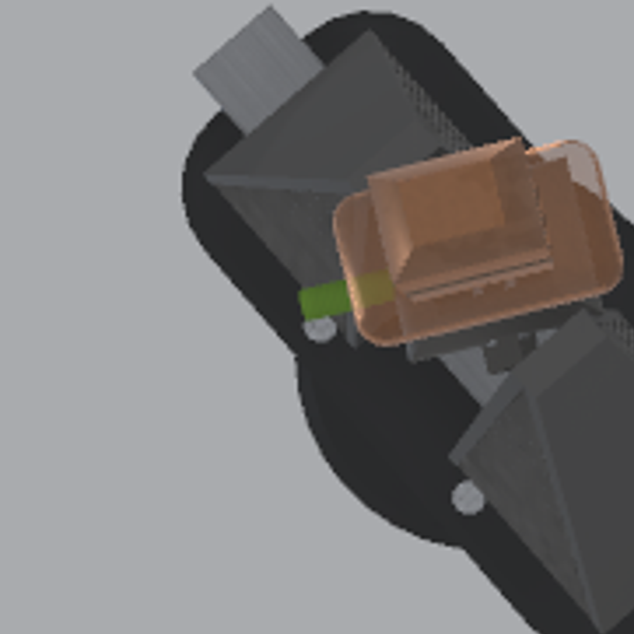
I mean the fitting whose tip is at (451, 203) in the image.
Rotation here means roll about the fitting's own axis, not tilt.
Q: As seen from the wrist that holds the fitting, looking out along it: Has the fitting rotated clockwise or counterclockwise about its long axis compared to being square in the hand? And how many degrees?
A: counterclockwise, 27°
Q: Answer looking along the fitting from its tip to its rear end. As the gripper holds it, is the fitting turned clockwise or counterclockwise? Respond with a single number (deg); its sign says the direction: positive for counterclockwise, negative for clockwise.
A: -27
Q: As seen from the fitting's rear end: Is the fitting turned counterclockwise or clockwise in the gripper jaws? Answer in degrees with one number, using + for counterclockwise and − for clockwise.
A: 27
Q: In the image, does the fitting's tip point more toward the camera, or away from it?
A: toward
